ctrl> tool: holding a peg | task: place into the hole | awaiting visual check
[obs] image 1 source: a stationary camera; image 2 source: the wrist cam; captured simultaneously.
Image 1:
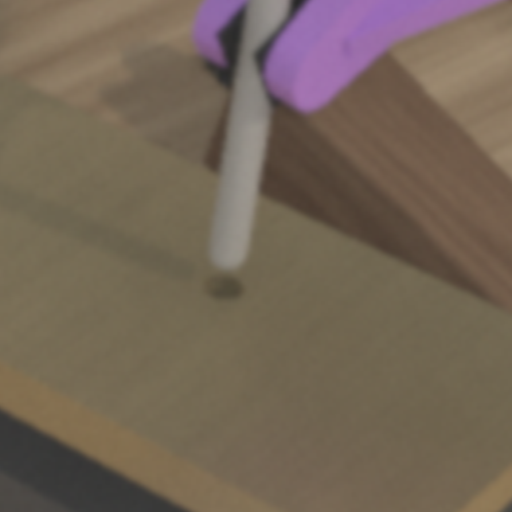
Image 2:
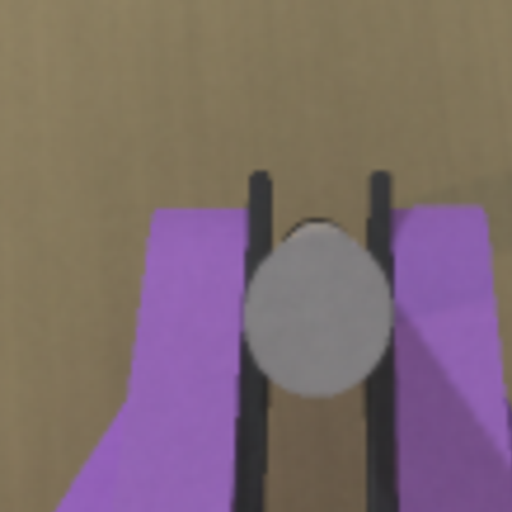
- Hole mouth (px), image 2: (316, 259)
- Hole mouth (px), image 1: (223, 287)
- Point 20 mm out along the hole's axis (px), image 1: (246, 145)
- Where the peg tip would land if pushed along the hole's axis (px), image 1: (221, 286)
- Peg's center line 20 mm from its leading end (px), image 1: (248, 122)
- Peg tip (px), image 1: (225, 265)
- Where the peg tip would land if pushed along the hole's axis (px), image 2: (319, 259)
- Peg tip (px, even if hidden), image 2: (319, 260)
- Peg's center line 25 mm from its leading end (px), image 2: (319, 275)
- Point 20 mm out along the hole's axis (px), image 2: (315, 269)
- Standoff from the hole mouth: 3.0 mm
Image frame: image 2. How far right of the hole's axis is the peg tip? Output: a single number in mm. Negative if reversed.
0.2
